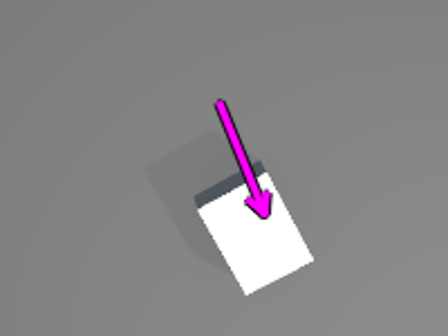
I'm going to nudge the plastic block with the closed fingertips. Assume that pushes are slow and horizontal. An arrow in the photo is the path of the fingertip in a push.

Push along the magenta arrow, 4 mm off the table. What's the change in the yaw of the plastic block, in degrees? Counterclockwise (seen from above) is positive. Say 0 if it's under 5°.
-29
